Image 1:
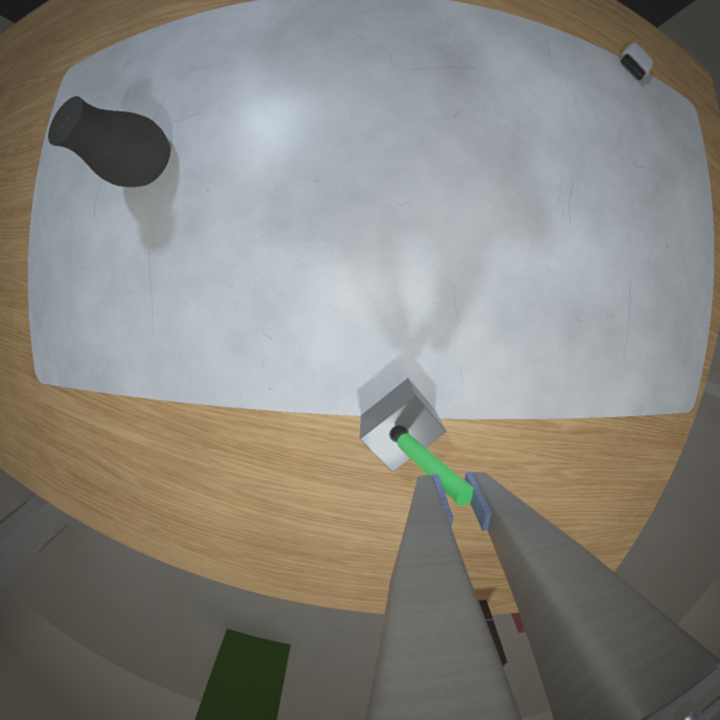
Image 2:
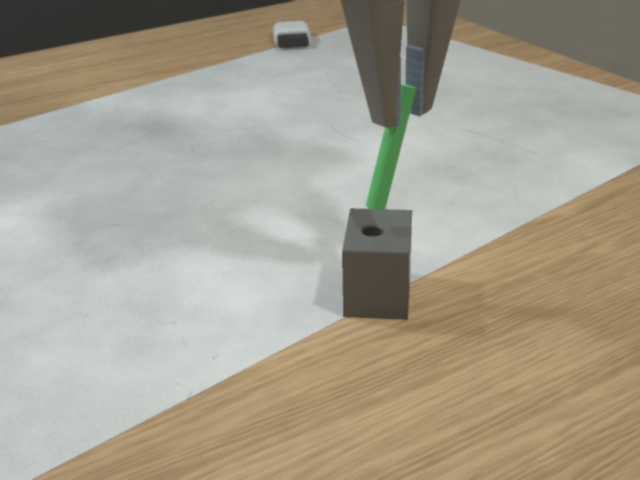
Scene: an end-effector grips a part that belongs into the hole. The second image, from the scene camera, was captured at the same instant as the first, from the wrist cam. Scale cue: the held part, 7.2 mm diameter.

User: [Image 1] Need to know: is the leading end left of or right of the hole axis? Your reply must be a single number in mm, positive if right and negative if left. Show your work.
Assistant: Leading end at (405, 441), hole at (399, 434)
Gap along the axis ≈ 8.2 mm
Pushed straight in, it lands at (403, 433)
Its miss has a component of 4.1 px right
Scale that way ≈ 2.28 px/mm
Offset = 4.1 / 2.28 = 1.8 mm
Answer: 1.8
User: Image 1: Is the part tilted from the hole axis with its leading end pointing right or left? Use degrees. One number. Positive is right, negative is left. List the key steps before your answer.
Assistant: Leading end at (405, 441)
30 mm back along its center line: (443, 476)
If it were straight, that would be at (414, 480)
The difference has a component of 30.0 px right
At about 2.95 px/mm, that's 30.0 / 2.95 = 10.2 mm
Its tail end leans asin(10.2 / 30) = 20° that way, so its leading end points left
Answer: -20
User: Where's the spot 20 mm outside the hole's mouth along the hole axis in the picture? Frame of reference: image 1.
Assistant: (403, 456)
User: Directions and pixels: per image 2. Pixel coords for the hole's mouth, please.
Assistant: (372, 230)
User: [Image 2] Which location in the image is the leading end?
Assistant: (375, 207)
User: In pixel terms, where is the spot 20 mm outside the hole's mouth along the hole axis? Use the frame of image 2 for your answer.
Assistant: (372, 179)
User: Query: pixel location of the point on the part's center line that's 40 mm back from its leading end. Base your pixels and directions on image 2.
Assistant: (403, 96)
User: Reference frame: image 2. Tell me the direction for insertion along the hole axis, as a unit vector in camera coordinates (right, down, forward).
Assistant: [0.03, 0.86, 0.50]
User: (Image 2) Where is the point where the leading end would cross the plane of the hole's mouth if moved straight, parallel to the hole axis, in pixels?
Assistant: (375, 228)
